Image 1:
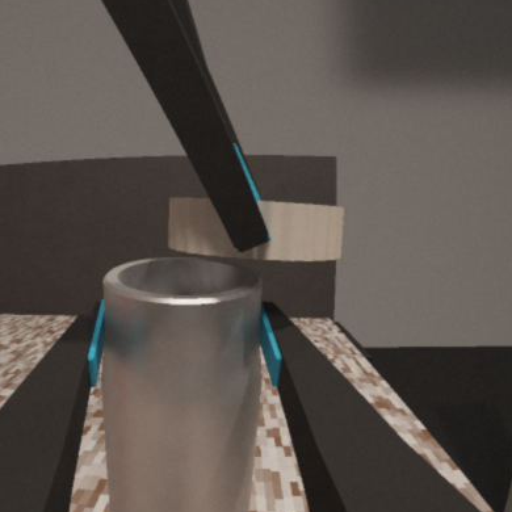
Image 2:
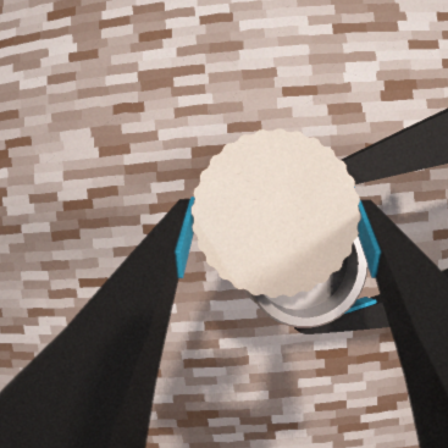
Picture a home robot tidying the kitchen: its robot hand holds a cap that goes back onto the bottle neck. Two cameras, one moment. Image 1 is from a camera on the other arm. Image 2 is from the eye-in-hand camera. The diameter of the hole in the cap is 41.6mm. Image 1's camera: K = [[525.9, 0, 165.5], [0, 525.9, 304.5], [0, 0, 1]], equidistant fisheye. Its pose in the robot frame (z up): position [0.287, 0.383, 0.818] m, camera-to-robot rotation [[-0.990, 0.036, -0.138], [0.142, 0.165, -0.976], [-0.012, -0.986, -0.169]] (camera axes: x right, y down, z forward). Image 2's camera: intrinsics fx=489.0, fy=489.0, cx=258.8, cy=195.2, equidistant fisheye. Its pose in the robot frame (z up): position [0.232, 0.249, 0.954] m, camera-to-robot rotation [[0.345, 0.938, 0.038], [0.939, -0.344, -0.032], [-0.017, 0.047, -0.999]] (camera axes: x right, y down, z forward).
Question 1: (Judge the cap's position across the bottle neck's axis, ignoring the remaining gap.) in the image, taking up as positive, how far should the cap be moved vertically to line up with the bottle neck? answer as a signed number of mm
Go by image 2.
-17.5 mm
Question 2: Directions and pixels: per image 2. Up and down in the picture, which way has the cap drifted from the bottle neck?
Up
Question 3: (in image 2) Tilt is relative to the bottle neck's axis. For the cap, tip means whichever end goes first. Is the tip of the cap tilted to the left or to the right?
The tip is tilted to the right.
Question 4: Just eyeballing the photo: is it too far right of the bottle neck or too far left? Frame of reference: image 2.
It's too far left.
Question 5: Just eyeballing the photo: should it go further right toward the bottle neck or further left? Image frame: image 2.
It should go further right.
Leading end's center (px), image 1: [254, 250]
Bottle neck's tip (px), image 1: [182, 275]
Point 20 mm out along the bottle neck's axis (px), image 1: [183, 196]
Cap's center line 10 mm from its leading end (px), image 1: [256, 213]
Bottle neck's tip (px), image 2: [309, 266]
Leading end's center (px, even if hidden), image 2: [274, 212]
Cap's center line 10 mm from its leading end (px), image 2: [276, 213]
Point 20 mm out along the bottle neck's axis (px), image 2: [326, 277]
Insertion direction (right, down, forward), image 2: [-0.14, 0.00, 0.99]
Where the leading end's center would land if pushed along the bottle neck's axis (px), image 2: [272, 211]
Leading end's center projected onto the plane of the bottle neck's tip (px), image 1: [253, 267]
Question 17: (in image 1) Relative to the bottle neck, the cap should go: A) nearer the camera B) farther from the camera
A
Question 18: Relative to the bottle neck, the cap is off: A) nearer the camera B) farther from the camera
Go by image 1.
B
